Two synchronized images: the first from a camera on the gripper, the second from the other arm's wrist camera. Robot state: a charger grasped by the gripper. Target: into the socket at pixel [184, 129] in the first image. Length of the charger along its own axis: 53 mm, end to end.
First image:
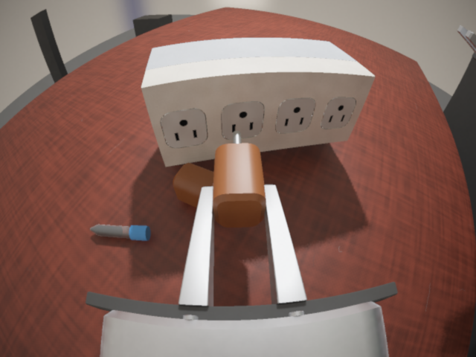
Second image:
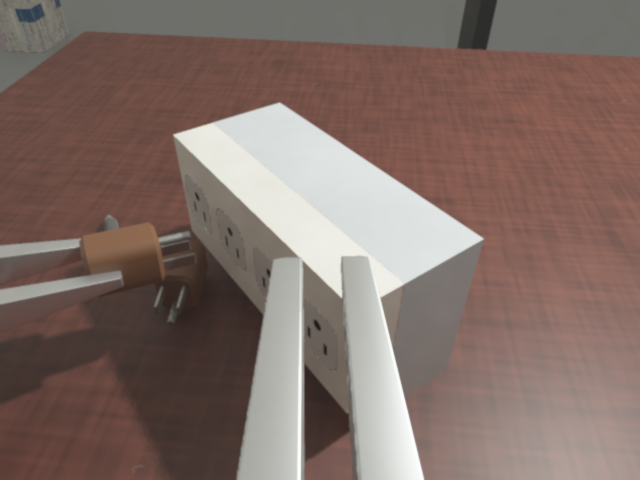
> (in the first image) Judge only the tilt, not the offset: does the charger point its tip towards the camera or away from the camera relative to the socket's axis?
away
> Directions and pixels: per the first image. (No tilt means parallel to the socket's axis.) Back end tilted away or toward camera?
toward
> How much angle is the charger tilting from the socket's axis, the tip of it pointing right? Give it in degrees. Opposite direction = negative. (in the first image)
11
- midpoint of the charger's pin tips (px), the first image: (237, 140)
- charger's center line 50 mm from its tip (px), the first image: (239, 209)
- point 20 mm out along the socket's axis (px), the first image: (186, 150)
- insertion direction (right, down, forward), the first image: [-0.22, -0.78, 0.58]
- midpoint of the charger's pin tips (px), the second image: (191, 243)
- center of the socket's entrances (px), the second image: (198, 204)
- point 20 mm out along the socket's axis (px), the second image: (167, 216)
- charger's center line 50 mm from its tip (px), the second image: (93, 266)
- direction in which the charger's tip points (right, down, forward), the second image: [0.91, -0.22, 0.36]
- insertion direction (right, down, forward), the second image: [0.81, -0.38, 0.46]
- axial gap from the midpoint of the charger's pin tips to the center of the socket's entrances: 0.0193 m
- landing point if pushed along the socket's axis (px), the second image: (223, 230)
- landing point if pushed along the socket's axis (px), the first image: (230, 121)
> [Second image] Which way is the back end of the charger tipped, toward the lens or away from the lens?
Away from the lens
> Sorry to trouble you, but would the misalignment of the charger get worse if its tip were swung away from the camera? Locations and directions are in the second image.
No
